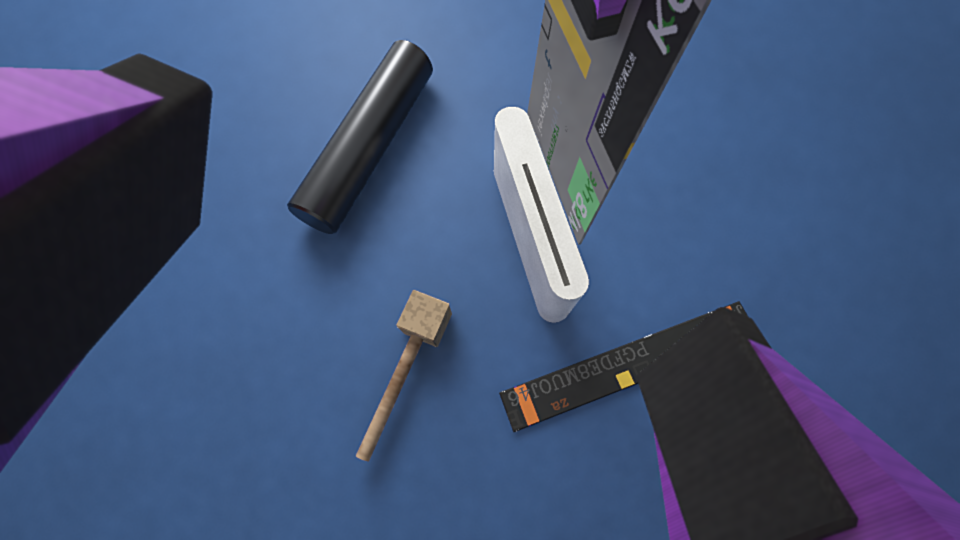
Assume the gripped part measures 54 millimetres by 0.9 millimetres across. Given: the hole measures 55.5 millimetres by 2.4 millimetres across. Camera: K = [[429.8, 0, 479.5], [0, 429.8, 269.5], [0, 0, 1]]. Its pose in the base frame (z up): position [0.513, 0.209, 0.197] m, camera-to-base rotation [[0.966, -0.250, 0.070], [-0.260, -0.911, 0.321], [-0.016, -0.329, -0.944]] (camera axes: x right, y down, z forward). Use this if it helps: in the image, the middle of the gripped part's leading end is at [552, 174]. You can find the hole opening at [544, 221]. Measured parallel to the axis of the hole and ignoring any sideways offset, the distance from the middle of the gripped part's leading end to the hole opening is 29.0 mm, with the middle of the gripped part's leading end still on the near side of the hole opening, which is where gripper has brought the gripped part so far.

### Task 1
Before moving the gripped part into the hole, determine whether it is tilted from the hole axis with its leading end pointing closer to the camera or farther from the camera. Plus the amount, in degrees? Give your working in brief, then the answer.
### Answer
If it were straight, the gripped part would be seen about 33° from end-on
It's seen about 36° from end-on
Its top leans 36 - 33 = 3° farther from the camera, so its leading end points closer to the camera
Final answer: closer, 3°

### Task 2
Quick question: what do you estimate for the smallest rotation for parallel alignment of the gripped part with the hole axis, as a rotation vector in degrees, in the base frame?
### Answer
[2, -2, 0]

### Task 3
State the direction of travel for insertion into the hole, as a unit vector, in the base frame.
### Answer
[0.00, 0.00, -1.00]

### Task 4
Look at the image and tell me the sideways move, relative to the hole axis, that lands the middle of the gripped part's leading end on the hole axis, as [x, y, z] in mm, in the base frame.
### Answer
[0.0, -3.7, 0.0]

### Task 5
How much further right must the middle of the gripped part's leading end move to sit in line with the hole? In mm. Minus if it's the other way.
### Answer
2.0

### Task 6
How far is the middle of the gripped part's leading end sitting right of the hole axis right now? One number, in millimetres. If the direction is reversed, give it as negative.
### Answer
-2.0

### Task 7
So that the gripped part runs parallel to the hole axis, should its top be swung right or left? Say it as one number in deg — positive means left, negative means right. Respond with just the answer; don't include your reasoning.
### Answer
1

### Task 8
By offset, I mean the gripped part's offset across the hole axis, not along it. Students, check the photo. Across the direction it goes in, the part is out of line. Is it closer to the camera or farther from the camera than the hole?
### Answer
Farther

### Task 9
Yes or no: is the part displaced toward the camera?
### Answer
No

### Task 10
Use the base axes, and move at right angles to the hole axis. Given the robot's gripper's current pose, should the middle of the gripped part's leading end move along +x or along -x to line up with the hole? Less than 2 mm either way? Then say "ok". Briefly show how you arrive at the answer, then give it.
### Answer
Move right ≈ 2.0 mm, along [0.85, -0.53, 0.00]
Move farther from the camera ≈ -3.1 mm, along [0.53, 0.85, 0.00]
x: 2.0 × 0.85 + -3.1 × 0.53 = 0.1 mm
Final answer: ok

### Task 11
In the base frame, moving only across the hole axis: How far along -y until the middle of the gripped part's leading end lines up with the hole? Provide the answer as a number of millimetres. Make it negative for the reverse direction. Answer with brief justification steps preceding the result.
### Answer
Move right ≈ 2.0 mm, along [0.85, -0.53, 0.00]
Move farther from the camera ≈ -3.1 mm, along [0.53, 0.85, 0.00]
y: 2.0 × -0.53 + -3.1 × 0.85 = -3.7 mm
Final answer: 3.7

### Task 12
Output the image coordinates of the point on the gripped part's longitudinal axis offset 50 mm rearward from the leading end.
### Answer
[588, 49]

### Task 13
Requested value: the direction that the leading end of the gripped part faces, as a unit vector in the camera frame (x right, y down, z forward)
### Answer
[-0.01, 0.37, 0.93]

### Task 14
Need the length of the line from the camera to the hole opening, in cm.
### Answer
17.4 cm

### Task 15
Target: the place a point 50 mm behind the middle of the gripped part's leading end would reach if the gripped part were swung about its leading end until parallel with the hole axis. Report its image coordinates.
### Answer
[583, 56]

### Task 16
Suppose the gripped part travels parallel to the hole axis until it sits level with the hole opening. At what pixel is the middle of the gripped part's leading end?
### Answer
[541, 213]
